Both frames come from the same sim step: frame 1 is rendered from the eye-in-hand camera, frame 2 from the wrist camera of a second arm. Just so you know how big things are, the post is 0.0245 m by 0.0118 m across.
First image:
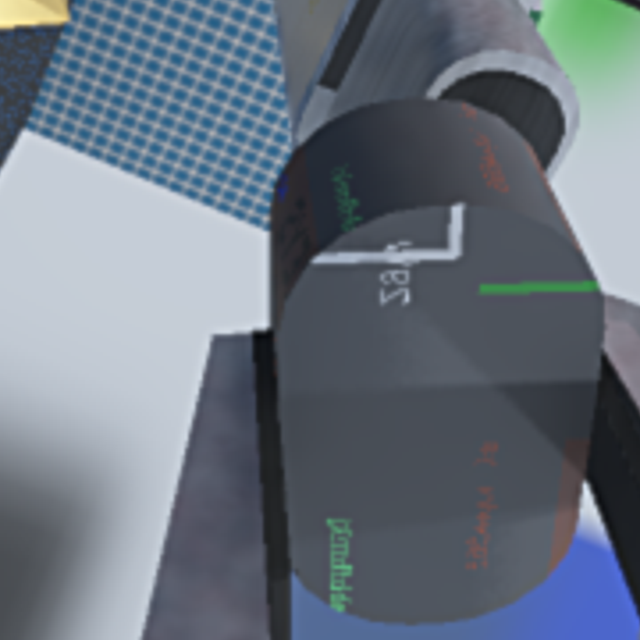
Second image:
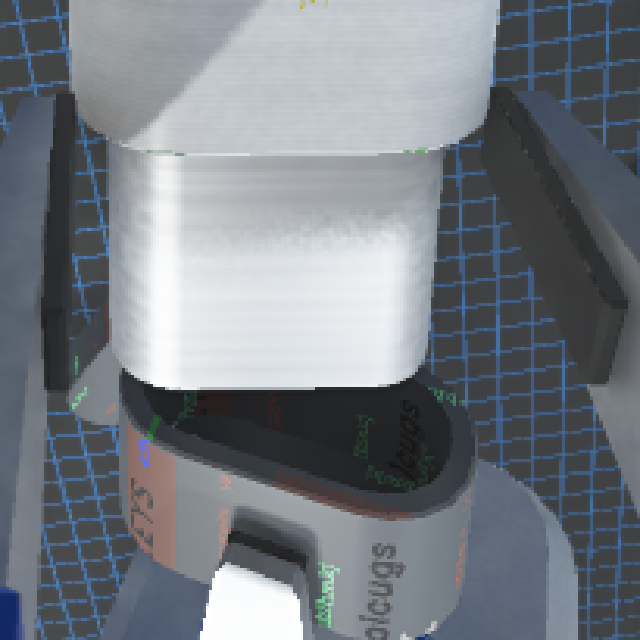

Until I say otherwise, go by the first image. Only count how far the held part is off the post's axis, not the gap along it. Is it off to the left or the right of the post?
left
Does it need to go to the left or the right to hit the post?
right
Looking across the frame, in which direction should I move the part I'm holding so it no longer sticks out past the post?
To the right.
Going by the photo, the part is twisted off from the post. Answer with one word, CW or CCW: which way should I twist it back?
CW
